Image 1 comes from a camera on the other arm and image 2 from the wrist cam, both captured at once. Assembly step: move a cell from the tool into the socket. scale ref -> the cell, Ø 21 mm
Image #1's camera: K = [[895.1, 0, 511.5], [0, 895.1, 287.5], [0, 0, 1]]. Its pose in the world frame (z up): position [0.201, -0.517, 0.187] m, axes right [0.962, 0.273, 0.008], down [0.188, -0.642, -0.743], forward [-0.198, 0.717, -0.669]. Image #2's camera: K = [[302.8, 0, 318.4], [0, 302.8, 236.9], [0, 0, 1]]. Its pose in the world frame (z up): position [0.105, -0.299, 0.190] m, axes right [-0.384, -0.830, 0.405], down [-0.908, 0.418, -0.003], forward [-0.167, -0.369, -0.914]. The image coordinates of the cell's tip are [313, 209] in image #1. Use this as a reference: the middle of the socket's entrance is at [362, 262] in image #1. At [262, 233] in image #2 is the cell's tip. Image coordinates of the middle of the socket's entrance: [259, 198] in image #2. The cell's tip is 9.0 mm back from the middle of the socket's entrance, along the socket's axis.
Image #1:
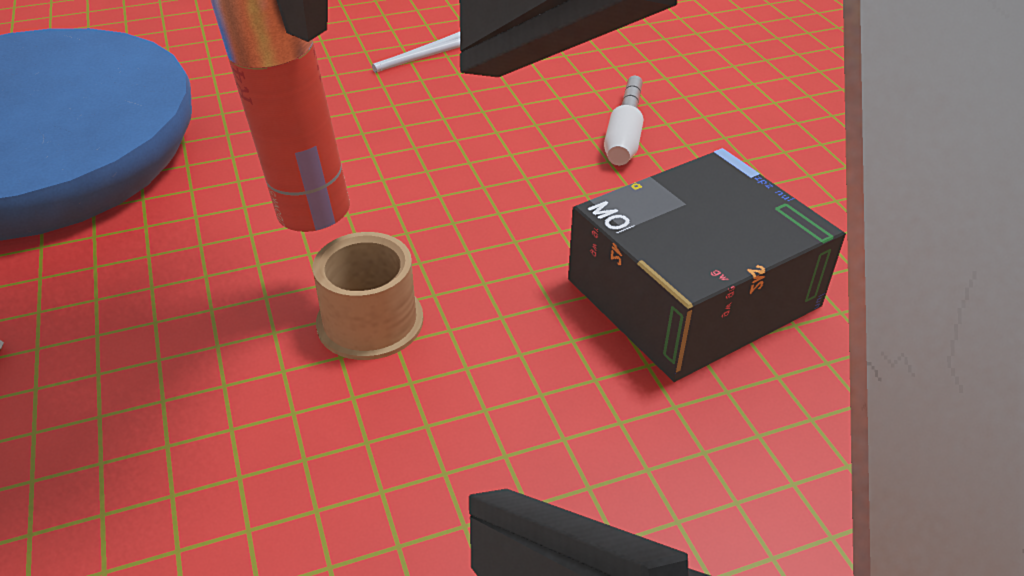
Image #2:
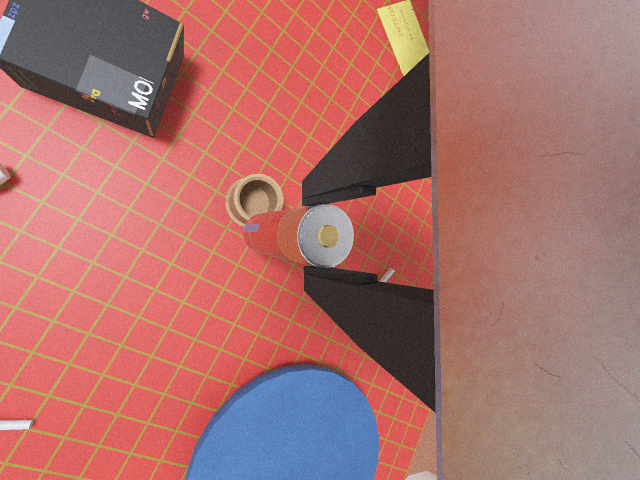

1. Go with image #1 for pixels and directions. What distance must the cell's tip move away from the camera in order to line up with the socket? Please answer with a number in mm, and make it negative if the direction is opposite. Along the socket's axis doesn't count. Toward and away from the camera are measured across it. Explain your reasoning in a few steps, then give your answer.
Image #1: tip at [313, 209], socket at [362, 262]
Image #2: tip at [262, 233], socket at [259, 198]
Let g be the gap along the axis, d the offset away from image #1's camera, and s the offset to the right in image #1
s ≈ -11.1 mm
In image #1 it looks 16.9 mm out along the axis: 0.77 g + 0.64 d + 0.02 s = 16.9
In image #2 it looks -7.4 mm out along the axis: 0.25 g - 0.88 d - 0.39 s = -7.4
Solving: g = 9.0 mm, d = 15.9 mm
=> -15.9
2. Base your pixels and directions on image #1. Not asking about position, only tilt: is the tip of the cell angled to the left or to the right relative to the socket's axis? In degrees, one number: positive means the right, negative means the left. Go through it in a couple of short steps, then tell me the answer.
Tip at [313, 209]
50 mm back along its center line: [271, 50]
If it were straight, that would be at [285, 47]
The difference has a component of 14.2 px to the left
At about 4.13 px/mm, that's 14.2 / 4.13 = 3.4 mm
Its back end leans asin(3.4 / 50) = 4° that way, so its tip points to the right
=> 4
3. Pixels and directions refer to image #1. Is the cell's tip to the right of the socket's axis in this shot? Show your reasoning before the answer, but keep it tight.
Tip at [313, 209], socket at [362, 262]
Gap along the axis ≈ 9.0 mm
Pushed straight in, it lands at [317, 233]
Its miss has a component of 39.4 px to the left
Scale that way ≈ 3.54 px/mm
Offset = 39.4 / 3.54 = 11.1 mm
=> No
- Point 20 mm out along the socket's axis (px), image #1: [354, 205]
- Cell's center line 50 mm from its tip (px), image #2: [302, 235]
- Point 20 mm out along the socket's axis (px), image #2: [268, 193]
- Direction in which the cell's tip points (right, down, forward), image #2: [-0.46, -0.03, 0.89]
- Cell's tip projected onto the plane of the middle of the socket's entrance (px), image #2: [259, 233]
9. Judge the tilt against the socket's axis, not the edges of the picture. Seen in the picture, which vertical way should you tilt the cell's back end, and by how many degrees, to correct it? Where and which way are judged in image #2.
Up, 2°
